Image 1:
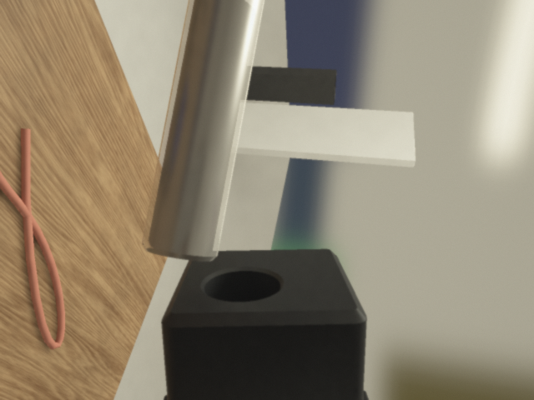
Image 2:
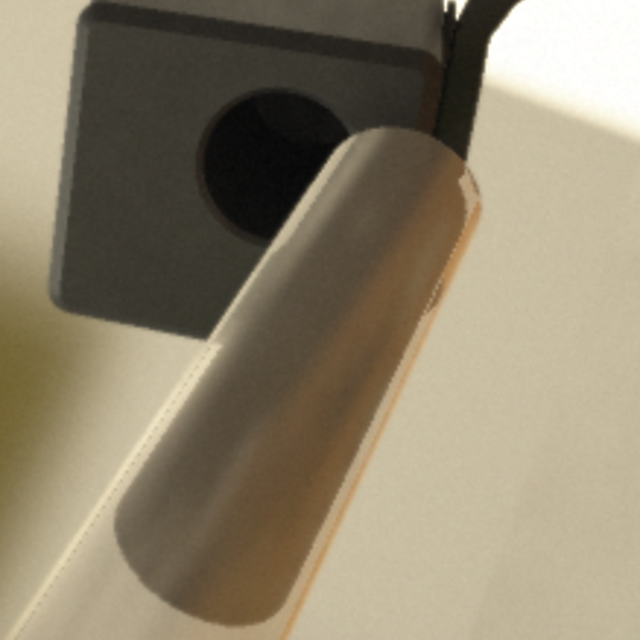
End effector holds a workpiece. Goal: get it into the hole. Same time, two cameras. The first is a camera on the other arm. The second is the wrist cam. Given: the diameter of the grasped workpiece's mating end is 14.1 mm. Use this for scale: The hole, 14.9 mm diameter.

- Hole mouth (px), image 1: (242, 282)
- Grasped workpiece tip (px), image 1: (179, 254)
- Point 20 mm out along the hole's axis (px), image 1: (239, 182)
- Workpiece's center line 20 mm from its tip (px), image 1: (198, 150)
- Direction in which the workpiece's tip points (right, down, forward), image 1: [-0.18, 0.98, -0.04]
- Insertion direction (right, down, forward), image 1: [0.01, 0.97, 0.23]
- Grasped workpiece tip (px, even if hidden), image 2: (403, 193)
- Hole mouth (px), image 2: (278, 169)
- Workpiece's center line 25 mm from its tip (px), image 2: (313, 351)
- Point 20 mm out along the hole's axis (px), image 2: (252, 233)
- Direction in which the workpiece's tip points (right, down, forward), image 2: [0.47, -0.47, 0.75]
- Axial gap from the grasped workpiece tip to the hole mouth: 6.8 mm
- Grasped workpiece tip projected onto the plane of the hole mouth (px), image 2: (405, 172)
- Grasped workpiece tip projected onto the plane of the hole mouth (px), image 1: (181, 287)
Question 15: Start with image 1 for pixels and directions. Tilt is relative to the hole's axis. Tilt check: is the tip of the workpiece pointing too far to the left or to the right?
left
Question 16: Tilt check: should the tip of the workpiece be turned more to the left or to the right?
right
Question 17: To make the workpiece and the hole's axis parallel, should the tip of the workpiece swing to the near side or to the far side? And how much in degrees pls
Far side, 14°
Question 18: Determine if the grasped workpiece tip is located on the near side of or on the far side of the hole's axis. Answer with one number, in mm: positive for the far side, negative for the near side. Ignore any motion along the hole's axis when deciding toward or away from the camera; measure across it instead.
-0.2
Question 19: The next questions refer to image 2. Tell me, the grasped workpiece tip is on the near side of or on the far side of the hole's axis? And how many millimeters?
Near side, 2.6 mm
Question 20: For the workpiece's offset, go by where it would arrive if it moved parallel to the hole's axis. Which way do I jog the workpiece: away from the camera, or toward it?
away
